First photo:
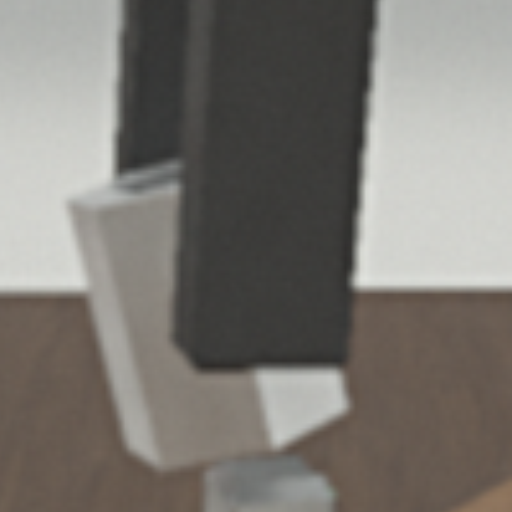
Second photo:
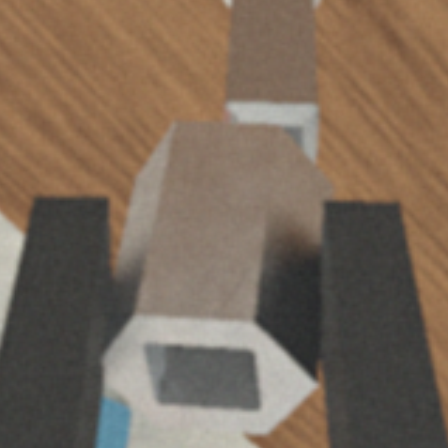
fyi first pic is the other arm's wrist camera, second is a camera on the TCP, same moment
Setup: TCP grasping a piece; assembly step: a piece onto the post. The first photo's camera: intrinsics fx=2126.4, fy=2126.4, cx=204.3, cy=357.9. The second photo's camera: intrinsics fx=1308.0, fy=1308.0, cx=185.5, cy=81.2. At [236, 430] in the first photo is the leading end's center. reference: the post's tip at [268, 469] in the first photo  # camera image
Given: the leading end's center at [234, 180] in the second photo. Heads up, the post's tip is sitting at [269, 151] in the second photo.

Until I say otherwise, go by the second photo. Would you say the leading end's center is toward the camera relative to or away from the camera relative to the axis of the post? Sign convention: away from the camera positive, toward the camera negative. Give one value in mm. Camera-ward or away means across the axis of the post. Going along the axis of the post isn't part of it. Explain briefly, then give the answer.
The second photo: leading end at [234, 180], post at [269, 151]
The first photo: leading end at [236, 430], post at [268, 469]
Let g be the gap along the axis, d the offset away from the second photo's camera, and s the offset to the right in the second photo
s ≈ -4.6 mm
In the second photo it looks 4.0 mm out along the axis: 0.58 g + 0.82 d + 0.02 s = 4.0
In the first photo it looks 4.5 mm out along the axis: 0.95 g - 0.08 d - 0.29 s = 4.5
Solving: g = 3.5 mm, d = 2.5 mm
Final answer: 2.5
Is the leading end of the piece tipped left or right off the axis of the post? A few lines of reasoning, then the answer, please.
Leading end at [234, 180]
30 mm back along its center line: [204, 372]
If it were straight, that would be at [225, 337]
The difference has a component of 21.0 px left
At about 8.64 px/mm, that's 21.0 / 8.64 = 2.4 mm
Its rear end leans asin(2.4 / 30) = 5° that way, so its leading end points right
Final answer: right
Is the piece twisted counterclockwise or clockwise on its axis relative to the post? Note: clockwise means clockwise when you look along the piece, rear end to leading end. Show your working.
Across its leading end, its midline runs from [142, 177] to [328, 184]
Matched to the post, that would run from [141, 172] to [328, 189]
So it's rolled about 5° counterclockwise
Final answer: counterclockwise
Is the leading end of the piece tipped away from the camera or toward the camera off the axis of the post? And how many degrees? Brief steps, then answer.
Leading end at [234, 180]
30 mm back along its center line: [204, 372]
If it were straight, that would be at [225, 337]
The difference has a component of 40.3 px away from the camera
At about 6.34 px/mm, that's 40.3 / 6.34 = 6.4 mm
Its rear end leans asin(6.4 / 30) = 12° that way, so its leading end points toward the camera
Final answer: toward, 12°
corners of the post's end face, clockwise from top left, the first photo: [213, 459], [299, 452], [325, 478], [236, 486]
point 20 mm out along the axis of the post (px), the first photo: [268, 300]
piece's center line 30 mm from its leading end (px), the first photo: [175, 182]
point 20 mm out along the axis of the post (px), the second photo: [268, 246]
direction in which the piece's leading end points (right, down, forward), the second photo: [0.14, -0.70, 0.70]
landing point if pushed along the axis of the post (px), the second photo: [235, 165]
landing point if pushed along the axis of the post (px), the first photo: [237, 459]
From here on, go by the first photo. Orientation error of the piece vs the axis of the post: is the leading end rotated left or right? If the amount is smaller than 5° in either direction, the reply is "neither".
right
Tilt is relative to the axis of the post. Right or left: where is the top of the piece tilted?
left
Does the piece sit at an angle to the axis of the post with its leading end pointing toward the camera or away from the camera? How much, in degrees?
toward, 1°
